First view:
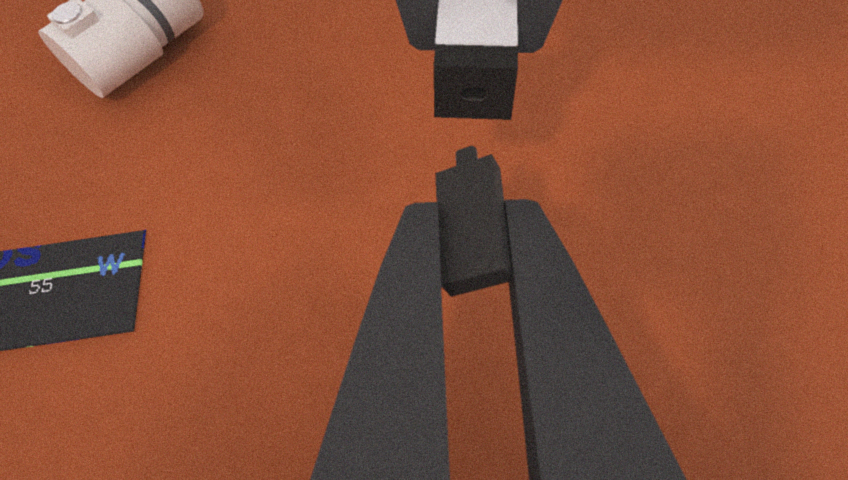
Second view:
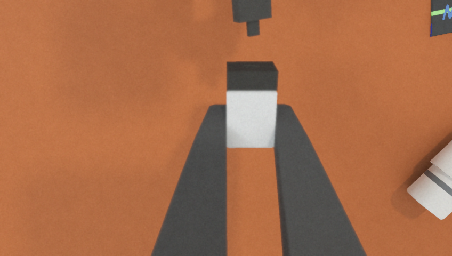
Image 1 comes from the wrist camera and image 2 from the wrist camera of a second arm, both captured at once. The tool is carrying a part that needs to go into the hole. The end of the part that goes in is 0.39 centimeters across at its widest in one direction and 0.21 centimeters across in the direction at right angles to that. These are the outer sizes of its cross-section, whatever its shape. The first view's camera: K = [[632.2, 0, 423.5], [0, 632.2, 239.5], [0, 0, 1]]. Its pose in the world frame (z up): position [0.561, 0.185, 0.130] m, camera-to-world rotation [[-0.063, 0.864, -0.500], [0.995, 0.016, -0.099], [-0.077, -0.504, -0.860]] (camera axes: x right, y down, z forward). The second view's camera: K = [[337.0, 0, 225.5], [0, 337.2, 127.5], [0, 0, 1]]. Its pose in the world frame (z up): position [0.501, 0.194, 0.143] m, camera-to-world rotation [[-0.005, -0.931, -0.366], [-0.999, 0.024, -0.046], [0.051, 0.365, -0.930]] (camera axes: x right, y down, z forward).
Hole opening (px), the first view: [474, 94]
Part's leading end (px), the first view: [466, 151]
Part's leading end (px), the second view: [253, 35]
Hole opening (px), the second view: [251, 66]
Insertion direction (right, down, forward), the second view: [0.00, 0.91, 0.41]
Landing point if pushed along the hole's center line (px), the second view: [252, 61]
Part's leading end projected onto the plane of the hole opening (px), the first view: [467, 119]
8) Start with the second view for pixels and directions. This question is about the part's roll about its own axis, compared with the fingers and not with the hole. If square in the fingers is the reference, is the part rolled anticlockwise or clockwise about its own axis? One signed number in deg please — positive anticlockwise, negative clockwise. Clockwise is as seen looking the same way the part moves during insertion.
25
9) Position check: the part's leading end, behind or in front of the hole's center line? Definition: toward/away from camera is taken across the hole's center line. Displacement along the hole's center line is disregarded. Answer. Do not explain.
Behind
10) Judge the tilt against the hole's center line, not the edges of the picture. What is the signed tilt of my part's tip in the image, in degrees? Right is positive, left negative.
5°
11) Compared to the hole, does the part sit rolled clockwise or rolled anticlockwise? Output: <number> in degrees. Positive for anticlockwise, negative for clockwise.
25
